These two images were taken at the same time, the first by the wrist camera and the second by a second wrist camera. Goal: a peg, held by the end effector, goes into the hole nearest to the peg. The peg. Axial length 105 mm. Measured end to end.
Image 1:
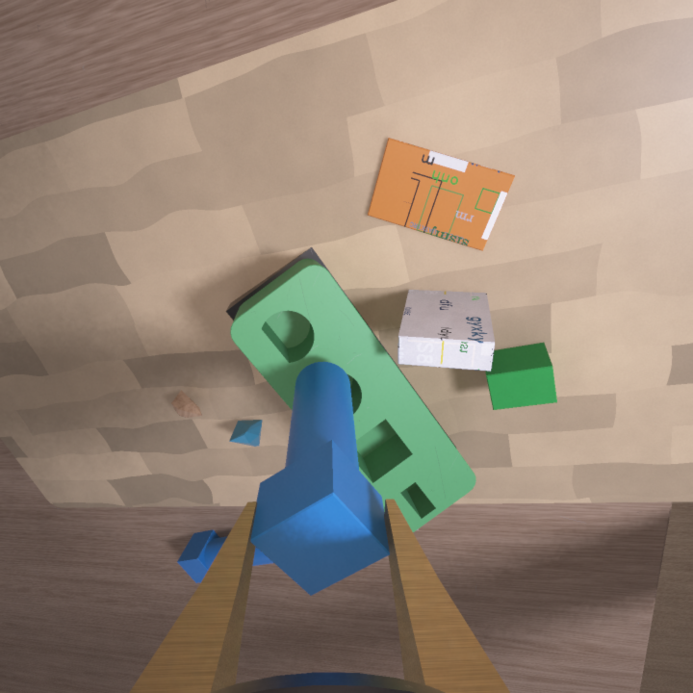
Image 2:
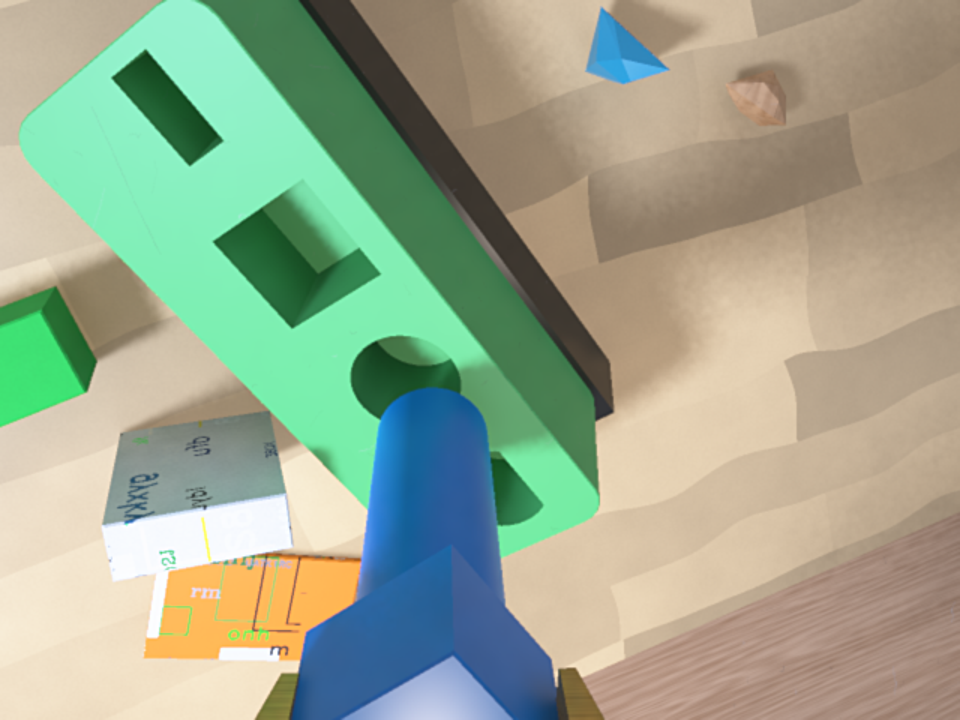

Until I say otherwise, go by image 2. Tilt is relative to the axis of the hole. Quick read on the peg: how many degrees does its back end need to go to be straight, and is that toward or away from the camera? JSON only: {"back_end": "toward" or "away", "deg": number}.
{"back_end": "away", "deg": 10}
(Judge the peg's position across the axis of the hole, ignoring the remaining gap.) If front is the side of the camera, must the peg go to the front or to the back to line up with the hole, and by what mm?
To the front, 9 mm.
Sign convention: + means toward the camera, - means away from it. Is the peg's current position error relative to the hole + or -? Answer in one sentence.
The error is -.
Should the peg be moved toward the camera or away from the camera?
toward the camera
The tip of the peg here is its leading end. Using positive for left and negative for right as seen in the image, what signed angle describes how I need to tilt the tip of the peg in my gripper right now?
-4°
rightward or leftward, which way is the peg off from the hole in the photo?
rightward
